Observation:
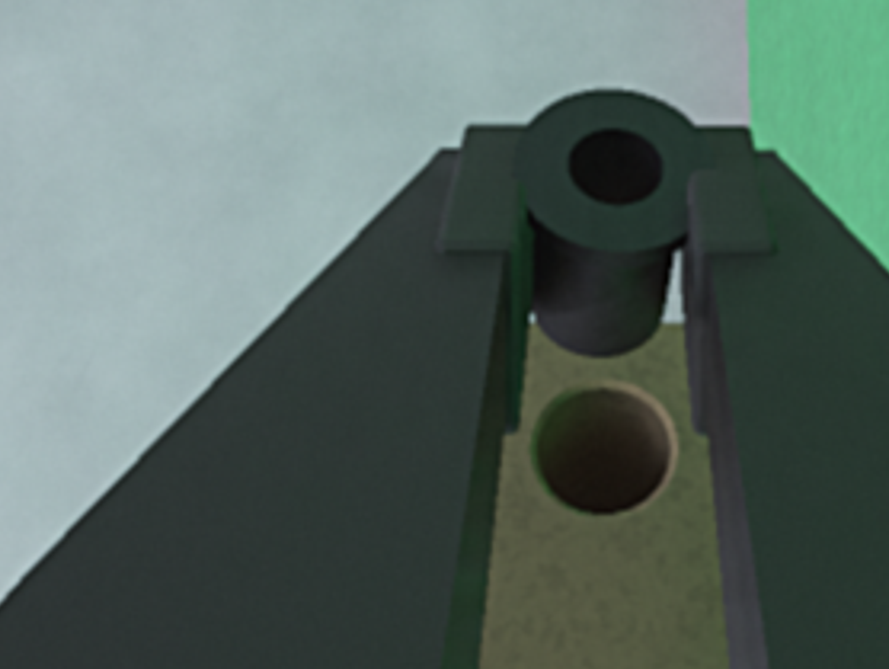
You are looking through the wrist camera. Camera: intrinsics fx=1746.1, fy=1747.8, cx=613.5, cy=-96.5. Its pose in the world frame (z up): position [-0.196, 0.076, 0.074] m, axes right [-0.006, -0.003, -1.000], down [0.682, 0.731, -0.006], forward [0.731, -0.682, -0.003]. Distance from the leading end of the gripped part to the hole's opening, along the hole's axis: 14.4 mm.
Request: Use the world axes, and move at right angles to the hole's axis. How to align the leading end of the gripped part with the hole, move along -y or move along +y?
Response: +y

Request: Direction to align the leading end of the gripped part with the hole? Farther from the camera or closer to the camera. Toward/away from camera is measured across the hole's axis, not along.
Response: Closer

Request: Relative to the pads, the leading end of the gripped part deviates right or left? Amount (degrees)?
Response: 4° left

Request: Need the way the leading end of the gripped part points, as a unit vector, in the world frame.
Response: [1.00, 0.06, 0.08]

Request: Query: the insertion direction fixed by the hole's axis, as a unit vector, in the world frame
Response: [1.00, 0.00, 0.00]

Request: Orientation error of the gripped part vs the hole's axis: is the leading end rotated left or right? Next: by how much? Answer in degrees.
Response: 4° left

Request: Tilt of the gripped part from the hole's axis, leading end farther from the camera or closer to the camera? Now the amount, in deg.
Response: 3° closer

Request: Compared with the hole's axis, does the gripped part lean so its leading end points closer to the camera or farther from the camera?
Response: Closer

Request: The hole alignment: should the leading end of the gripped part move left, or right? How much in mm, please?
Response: 0.5 mm right

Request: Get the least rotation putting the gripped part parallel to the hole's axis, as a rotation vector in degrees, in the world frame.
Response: [0, 4, -3]

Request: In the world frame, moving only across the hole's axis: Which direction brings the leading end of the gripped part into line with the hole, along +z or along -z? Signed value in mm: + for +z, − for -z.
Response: -0.5
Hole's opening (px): [603, 447]
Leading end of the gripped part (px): [597, 297]
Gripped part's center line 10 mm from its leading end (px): [607, 223]
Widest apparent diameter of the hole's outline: 135 px
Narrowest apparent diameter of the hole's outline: 127 px
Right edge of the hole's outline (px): [671, 447]
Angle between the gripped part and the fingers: 60°
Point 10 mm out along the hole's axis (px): [603, 390]
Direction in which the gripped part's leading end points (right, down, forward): [-0.08, 0.72, 0.69]
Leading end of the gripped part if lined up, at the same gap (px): [604, 363]
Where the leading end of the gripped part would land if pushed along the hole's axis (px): [598, 384]
